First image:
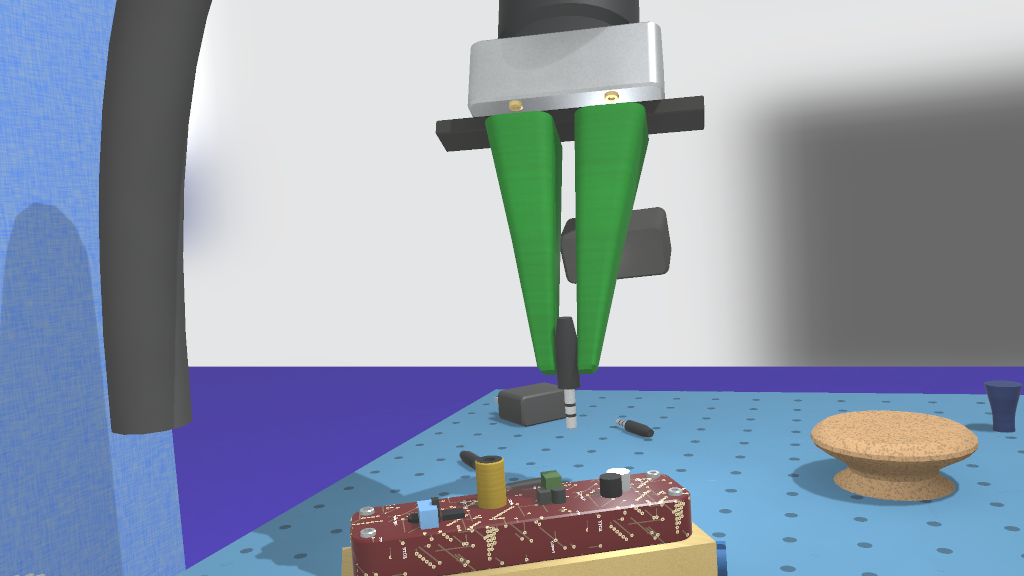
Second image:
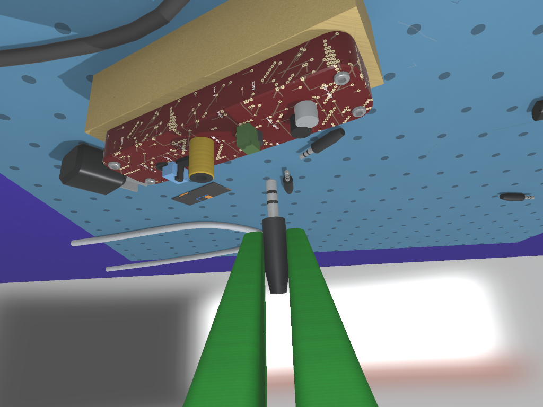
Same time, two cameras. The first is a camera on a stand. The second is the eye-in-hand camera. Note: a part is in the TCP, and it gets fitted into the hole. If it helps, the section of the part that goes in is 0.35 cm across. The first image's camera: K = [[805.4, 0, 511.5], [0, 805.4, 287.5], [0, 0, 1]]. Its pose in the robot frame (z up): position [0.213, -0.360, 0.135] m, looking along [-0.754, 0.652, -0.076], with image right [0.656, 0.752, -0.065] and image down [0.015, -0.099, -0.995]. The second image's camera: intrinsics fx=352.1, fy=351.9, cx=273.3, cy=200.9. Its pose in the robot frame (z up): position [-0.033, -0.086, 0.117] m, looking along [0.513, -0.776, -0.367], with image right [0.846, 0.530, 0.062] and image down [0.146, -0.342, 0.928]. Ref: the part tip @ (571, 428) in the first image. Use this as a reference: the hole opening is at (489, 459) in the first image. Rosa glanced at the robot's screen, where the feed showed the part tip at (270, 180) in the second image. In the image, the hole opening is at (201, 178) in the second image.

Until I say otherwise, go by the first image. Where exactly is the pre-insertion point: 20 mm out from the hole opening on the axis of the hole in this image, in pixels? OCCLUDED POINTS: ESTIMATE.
(485, 399)
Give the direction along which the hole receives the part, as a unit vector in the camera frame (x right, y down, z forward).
[0.06, 0.99, 0.08]
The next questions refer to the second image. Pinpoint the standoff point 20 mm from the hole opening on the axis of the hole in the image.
(200, 229)
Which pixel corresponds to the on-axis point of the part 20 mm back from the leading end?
(274, 238)
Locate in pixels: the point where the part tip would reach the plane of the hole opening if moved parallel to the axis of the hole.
(269, 159)
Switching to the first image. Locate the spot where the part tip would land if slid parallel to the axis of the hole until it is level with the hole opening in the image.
(573, 451)
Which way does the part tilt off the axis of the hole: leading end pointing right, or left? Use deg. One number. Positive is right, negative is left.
+0.4
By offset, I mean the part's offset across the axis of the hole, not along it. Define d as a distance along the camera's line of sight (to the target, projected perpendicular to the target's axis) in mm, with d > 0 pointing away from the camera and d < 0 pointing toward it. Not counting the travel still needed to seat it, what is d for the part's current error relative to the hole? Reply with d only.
3.5
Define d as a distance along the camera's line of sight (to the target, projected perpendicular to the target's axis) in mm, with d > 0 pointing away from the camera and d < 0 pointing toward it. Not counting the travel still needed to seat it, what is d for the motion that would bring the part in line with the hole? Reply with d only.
-3.5
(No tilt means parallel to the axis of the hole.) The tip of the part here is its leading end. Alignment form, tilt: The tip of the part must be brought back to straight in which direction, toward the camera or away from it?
The tip must be brought back 2.0° toward the camera.
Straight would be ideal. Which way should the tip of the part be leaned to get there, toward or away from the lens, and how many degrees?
Toward the lens, 2.0°
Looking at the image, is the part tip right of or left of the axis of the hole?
Right
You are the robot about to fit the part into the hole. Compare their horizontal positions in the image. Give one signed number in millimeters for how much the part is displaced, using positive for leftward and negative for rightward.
-27.7 mm
